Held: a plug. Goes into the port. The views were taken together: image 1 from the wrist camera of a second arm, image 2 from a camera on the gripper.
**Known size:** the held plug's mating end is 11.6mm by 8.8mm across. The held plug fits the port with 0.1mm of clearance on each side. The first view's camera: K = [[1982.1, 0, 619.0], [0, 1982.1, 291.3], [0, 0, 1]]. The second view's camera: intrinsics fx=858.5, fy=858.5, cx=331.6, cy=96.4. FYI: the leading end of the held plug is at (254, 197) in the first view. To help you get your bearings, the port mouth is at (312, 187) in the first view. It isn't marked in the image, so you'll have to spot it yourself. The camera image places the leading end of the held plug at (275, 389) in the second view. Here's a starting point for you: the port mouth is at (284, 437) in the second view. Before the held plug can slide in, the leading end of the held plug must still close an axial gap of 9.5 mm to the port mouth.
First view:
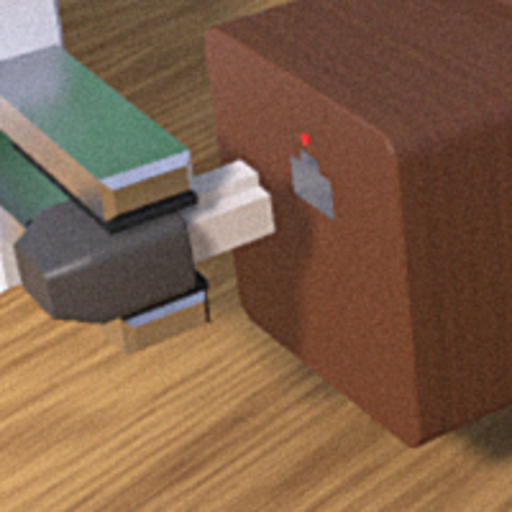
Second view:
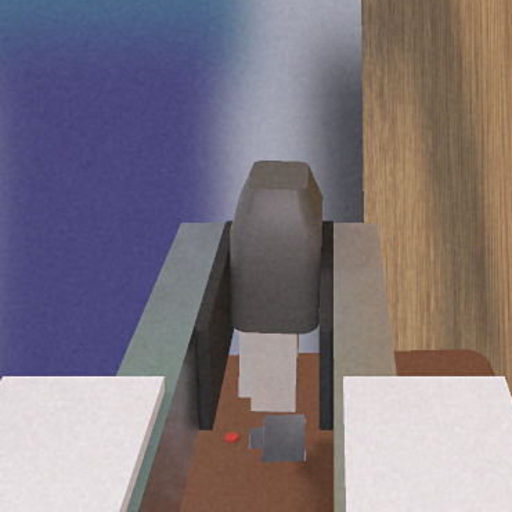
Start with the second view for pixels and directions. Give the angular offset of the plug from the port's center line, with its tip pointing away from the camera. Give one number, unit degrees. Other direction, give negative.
1.1

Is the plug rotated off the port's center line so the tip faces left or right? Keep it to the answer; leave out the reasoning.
left

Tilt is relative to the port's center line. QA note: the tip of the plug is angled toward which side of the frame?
Left

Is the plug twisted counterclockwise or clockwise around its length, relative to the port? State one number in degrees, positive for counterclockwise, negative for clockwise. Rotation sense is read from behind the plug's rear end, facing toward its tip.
-2.5

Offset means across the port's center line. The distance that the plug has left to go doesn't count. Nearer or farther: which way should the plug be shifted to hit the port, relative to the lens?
Farther

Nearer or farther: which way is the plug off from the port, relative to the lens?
Nearer
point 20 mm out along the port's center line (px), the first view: (197, 228)
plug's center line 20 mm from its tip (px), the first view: (135, 242)
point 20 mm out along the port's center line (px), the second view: (282, 325)
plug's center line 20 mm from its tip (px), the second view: (277, 274)
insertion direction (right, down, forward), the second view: [0.00, 0.97, 0.26]
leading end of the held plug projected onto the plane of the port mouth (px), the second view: (276, 441)
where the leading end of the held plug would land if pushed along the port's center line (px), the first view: (307, 177)
